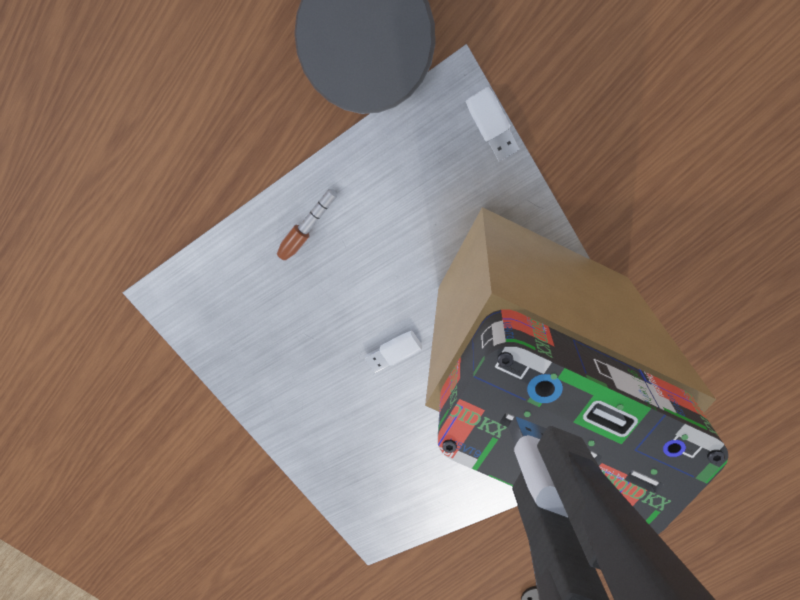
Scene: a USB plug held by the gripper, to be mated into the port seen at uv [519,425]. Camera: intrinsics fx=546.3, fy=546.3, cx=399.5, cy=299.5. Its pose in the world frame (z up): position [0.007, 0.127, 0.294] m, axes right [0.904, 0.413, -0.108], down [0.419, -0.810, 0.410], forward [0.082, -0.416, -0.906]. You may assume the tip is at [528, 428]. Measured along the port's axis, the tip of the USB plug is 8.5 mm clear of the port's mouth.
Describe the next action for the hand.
Swing the USB plug's back end 8° left and 4° away from the camera, pivoting on its tip. Shift the USB plug 2.7 mm left and 5.1 mm away from the camera. Then slide it straight in.
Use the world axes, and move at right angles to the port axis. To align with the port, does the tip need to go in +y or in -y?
-y
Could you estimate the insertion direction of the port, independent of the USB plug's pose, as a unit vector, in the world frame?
[0.00, 0.00, -1.00]
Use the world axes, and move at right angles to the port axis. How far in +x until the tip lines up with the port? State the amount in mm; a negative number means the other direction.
+0.9
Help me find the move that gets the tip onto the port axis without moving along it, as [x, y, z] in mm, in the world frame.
[0.9, -5.7, 0.0]
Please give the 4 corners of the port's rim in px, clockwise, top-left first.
[505, 412], [539, 427], [531, 438], [498, 423]
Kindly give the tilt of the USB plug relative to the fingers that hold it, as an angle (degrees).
0°
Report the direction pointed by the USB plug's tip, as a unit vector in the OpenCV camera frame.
[-0.02, -0.32, 0.95]
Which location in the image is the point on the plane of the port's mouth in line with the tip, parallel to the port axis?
[525, 411]
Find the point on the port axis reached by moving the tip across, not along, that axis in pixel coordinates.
[521, 442]
